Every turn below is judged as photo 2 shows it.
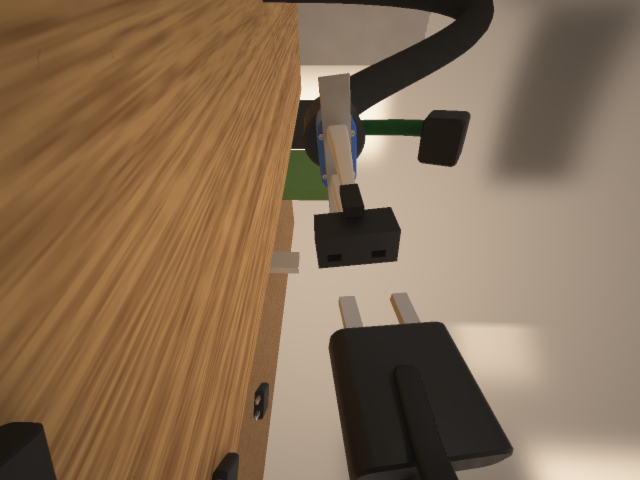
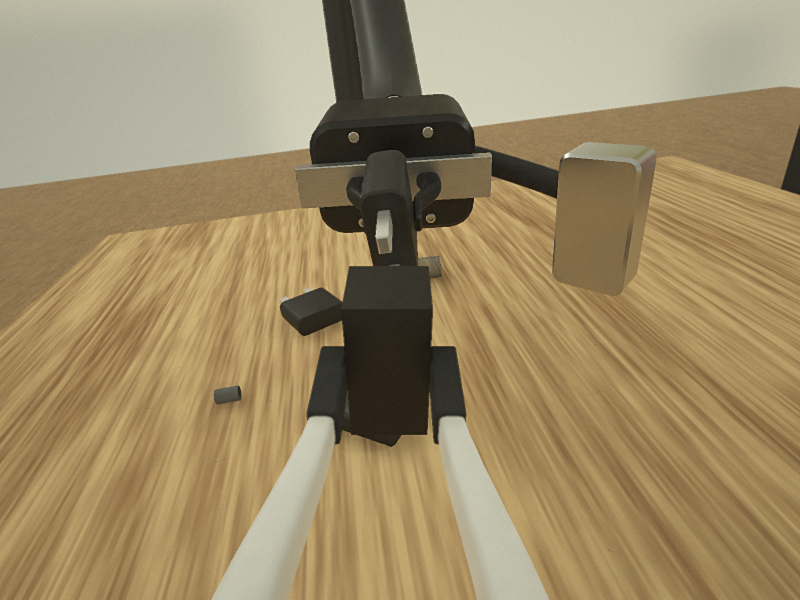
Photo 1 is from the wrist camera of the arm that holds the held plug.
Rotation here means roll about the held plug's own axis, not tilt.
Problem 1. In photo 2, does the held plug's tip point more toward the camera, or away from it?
toward

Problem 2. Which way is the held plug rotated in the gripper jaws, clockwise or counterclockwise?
counterclockwise

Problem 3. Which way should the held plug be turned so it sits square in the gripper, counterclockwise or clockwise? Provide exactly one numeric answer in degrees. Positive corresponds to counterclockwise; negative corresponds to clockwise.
-5.1
